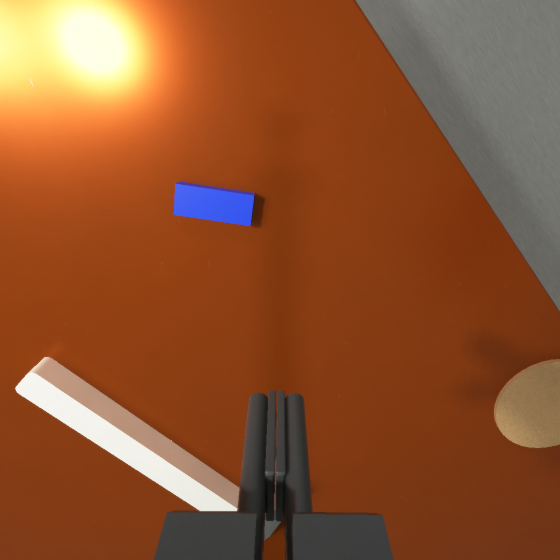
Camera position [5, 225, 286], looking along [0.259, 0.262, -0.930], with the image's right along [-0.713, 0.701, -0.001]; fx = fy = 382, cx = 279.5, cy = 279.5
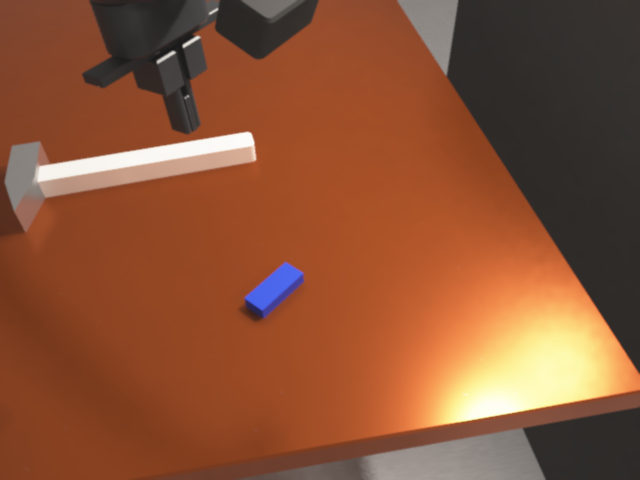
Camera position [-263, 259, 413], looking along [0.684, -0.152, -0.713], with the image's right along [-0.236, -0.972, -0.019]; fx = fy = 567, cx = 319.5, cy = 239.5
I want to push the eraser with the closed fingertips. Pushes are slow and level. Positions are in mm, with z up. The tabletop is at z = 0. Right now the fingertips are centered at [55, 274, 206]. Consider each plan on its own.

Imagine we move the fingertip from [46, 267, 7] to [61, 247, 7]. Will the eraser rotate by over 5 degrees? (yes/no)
no

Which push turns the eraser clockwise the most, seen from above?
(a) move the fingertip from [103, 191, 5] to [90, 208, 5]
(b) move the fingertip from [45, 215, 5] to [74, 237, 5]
(b)

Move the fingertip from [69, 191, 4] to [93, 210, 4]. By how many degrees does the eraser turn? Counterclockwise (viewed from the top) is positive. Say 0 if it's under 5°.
33

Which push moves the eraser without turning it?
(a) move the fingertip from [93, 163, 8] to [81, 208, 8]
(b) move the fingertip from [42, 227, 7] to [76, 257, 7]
(a)

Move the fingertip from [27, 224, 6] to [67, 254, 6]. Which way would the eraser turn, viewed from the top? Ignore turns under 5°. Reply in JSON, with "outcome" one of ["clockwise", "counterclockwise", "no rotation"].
{"outcome": "clockwise"}
